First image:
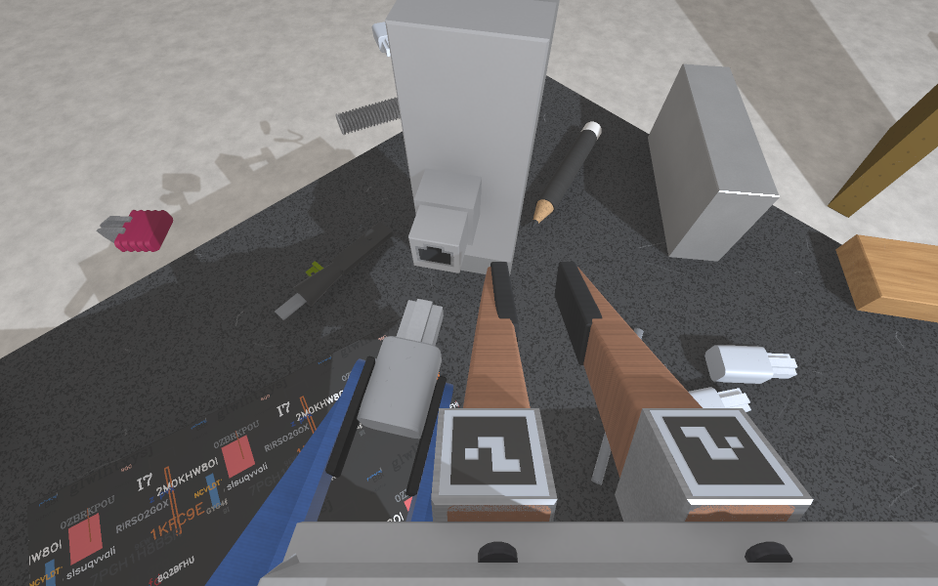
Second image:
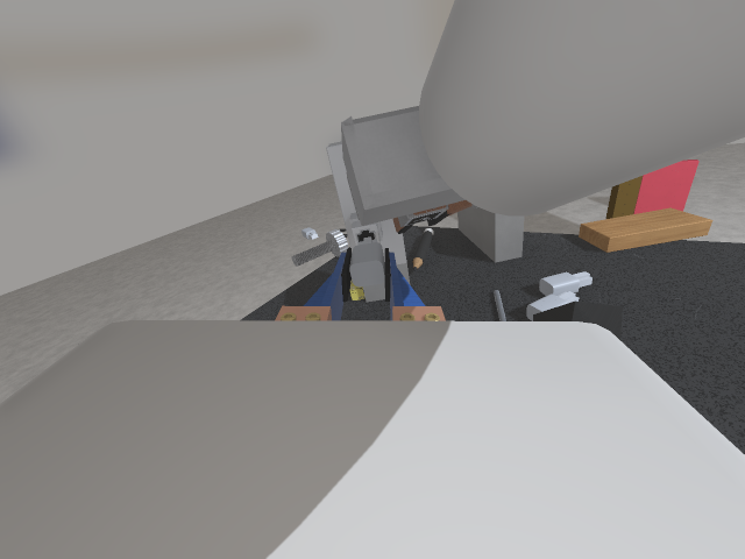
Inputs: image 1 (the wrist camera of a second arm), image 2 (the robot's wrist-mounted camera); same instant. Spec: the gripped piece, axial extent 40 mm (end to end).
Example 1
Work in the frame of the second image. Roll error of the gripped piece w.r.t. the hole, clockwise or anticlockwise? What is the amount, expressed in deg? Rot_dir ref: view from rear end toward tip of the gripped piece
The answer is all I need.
clockwise, 0.6 degrees
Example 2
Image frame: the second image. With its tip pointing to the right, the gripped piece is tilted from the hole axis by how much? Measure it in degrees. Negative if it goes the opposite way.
0.6
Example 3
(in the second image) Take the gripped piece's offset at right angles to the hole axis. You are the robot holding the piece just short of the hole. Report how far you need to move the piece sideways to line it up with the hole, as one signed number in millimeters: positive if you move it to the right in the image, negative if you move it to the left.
-2.2 mm
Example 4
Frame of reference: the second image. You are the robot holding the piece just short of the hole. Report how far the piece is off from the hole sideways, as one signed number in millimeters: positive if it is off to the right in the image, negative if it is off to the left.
+2.2 mm
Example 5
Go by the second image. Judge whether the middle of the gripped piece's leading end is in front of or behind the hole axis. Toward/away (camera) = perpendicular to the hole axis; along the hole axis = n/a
in front
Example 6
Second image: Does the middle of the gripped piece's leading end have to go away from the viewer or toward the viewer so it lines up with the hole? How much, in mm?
away, 4.3 mm
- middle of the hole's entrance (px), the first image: (434, 256)
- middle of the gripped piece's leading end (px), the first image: (426, 307)
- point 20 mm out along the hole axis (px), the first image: (421, 302)
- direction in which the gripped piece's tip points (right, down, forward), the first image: [0.21, -0.84, 0.49]
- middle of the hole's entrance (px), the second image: (366, 238)
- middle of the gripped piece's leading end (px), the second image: (369, 244)
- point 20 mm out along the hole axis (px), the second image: (365, 248)
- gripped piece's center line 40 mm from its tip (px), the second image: (367, 273)
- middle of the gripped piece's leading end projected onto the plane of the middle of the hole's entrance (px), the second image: (369, 232)
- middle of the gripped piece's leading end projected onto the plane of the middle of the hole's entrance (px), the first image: (442, 252)
